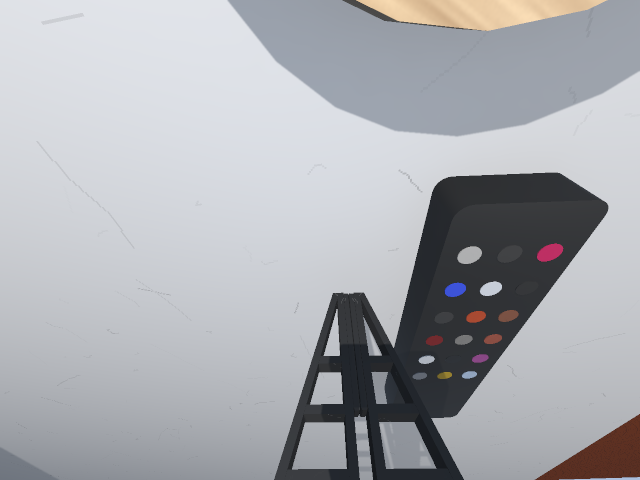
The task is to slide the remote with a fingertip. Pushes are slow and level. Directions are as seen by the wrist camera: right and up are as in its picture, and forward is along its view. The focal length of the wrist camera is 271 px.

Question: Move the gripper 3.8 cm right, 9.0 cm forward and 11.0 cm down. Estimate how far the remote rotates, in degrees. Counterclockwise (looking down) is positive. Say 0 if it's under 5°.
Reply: 0

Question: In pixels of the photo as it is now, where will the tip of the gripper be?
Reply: (386, 422)
